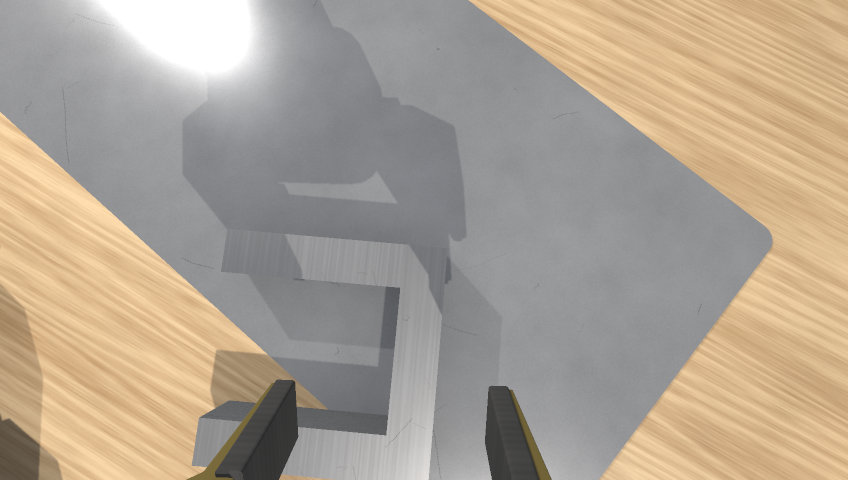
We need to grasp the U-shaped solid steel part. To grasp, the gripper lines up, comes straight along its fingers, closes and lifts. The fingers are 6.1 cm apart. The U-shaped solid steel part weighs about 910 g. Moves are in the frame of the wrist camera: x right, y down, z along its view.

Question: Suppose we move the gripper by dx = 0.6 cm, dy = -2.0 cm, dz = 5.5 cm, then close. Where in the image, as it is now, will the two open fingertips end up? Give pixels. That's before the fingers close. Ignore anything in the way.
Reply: (348, 315) and (480, 319)

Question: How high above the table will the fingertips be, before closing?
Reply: 0.9 cm

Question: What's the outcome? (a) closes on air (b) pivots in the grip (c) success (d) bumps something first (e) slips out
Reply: c
